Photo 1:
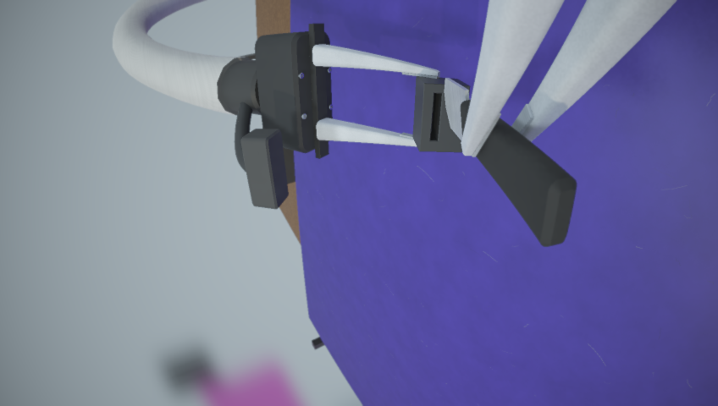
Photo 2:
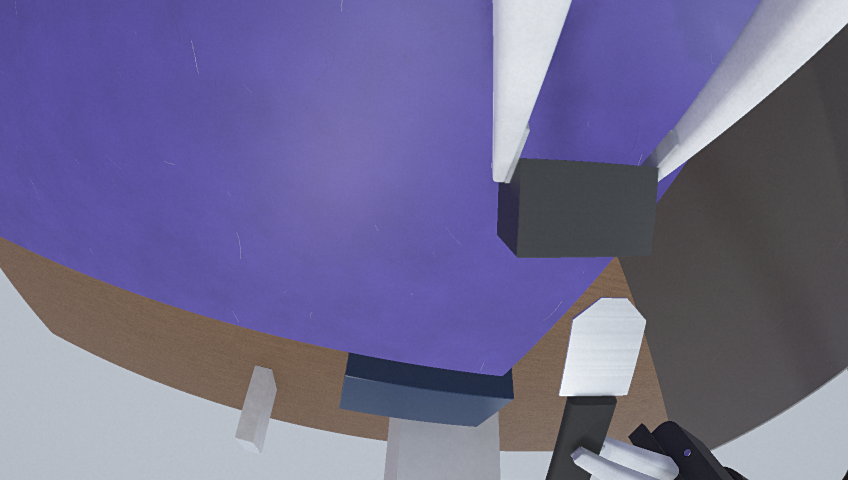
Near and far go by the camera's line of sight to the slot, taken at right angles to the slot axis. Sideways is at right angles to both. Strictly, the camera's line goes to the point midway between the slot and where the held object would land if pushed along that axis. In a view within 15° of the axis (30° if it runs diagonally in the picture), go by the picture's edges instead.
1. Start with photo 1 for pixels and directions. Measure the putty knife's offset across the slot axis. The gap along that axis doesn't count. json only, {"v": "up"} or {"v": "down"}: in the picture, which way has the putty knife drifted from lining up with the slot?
{"v": "up"}
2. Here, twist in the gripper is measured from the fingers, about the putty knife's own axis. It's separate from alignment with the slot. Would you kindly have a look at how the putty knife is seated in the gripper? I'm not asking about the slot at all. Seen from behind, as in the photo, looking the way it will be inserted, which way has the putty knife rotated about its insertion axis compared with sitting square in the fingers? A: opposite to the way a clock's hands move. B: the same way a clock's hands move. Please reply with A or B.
A
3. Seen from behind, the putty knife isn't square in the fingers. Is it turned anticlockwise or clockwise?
anticlockwise
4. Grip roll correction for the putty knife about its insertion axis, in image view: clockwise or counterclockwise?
clockwise
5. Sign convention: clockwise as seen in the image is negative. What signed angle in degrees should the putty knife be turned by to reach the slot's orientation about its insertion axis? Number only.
-11
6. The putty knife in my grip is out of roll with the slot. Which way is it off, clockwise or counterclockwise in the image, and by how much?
Counterclockwise, by 11°.
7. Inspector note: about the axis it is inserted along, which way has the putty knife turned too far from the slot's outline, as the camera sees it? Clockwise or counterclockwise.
counterclockwise
